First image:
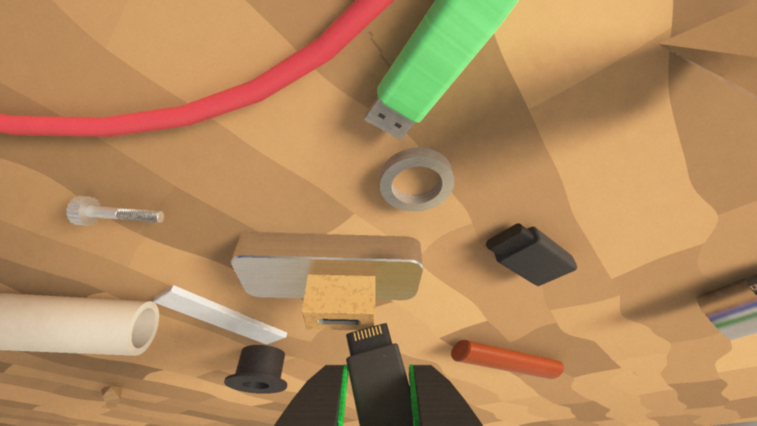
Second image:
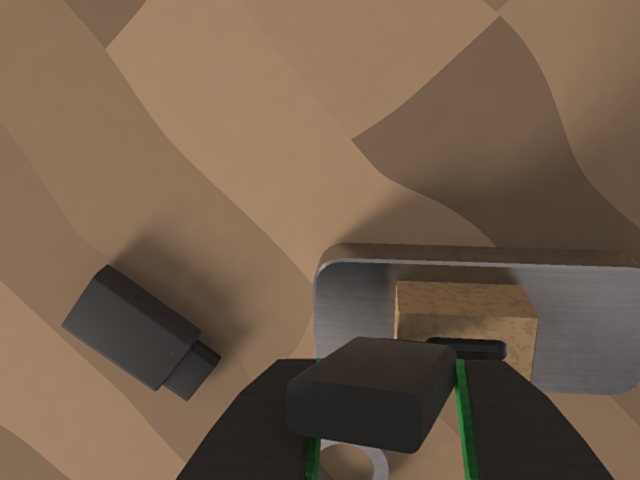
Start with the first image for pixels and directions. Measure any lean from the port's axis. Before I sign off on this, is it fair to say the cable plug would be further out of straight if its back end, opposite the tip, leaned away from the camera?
Yes
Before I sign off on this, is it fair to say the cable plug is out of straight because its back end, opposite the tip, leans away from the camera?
Yes
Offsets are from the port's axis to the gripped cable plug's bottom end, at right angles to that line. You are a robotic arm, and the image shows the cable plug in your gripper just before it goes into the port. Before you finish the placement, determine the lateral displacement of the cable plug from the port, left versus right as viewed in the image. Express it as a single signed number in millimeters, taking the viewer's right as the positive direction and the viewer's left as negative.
+12.4 mm
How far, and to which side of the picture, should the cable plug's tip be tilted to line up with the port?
16° to the right
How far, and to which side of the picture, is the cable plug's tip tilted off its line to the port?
16° to the left
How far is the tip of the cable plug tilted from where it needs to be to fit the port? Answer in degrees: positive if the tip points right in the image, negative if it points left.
-16°
